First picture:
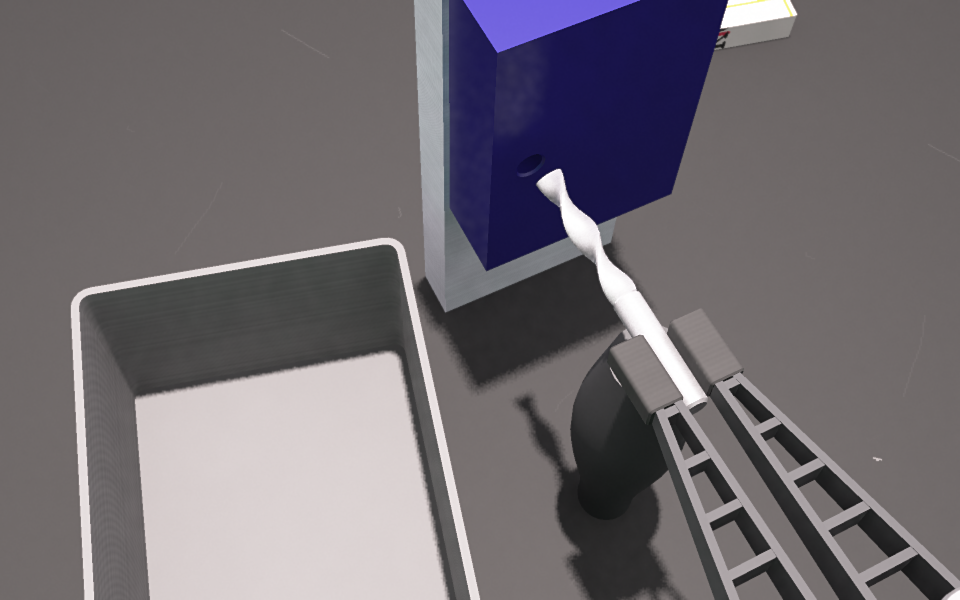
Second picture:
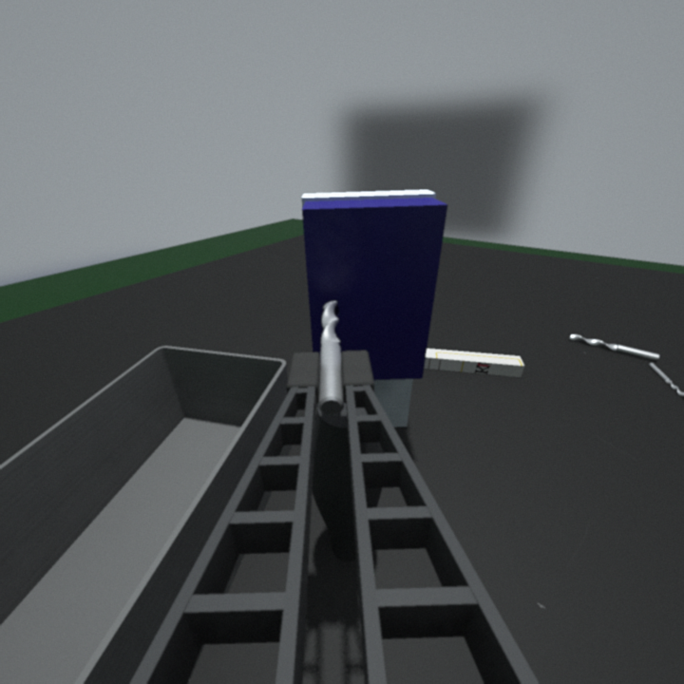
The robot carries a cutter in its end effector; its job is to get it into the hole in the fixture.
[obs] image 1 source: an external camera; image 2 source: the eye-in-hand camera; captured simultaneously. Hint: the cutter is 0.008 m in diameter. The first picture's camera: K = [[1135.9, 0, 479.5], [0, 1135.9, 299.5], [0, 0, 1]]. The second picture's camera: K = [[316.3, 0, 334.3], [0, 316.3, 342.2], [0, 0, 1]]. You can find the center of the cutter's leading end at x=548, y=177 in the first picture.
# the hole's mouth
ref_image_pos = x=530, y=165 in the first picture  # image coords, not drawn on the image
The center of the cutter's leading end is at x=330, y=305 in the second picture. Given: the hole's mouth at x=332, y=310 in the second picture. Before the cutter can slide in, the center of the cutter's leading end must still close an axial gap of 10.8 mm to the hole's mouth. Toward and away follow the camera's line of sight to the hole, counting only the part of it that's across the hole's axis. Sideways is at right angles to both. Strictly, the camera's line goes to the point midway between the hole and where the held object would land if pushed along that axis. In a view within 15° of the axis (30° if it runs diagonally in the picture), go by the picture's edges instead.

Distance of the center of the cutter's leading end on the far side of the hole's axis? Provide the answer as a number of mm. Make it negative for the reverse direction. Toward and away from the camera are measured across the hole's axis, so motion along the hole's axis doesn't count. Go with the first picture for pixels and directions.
-8.1

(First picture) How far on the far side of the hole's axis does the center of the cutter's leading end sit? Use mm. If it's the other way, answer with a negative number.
-8.1

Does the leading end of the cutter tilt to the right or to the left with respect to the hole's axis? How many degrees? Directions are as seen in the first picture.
0°

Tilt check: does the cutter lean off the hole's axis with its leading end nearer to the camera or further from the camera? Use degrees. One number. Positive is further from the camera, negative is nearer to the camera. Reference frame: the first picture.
0
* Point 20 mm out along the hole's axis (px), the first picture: x=563, y=218
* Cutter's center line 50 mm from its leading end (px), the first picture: x=640, y=321
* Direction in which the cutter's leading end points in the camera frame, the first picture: [-0.44, -0.79, 0.43]
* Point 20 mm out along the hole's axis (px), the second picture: x=332, y=327
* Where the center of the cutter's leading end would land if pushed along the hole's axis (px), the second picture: x=330, y=297
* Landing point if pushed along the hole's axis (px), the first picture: x=530, y=148
